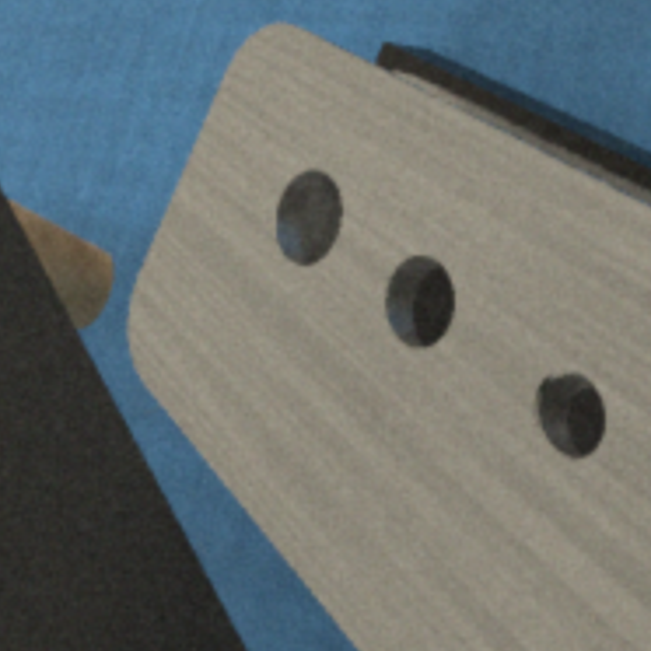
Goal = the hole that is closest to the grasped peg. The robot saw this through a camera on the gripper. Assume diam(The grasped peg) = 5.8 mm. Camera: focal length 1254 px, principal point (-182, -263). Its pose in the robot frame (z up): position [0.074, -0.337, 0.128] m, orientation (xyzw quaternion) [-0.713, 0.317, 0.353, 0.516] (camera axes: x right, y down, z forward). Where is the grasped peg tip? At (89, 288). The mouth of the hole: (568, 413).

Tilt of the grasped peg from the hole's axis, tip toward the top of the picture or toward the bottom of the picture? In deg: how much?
Down, 8°
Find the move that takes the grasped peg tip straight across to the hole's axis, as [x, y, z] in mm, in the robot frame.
[3.6, 0.2, 0.5]
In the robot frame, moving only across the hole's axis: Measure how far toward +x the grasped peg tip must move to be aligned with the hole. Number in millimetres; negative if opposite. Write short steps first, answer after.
Move toward the bottom of the picture ≈ -3.2 mm, along [-0.85, -0.51, -0.13]
Move away from the viewer ≈ -1.6 mm, along [-0.50, 0.86, -0.04]
x: -3.2 × -0.85 + -1.6 × -0.5 = 3.5 mm
=> +3.5
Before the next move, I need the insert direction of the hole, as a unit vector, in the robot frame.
[0.13, 0.03, -0.99]
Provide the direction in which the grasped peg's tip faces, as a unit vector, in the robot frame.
[0.03, -0.07, -1.00]
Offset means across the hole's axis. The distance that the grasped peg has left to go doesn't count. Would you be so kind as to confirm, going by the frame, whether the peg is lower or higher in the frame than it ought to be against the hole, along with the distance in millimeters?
Lower, 3.2 mm
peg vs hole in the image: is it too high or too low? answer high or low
low
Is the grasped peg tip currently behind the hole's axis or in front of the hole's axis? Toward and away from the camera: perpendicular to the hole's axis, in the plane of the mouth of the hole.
Behind
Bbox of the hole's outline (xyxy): [536, 373, 602, 455]
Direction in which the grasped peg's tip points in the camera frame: [0.85, 0.51, 0.14]
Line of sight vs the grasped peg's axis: 60°
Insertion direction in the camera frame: [0.89, 0.39, 0.22]
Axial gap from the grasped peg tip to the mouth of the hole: 44.3 mm
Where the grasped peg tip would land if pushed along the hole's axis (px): (545, 449)
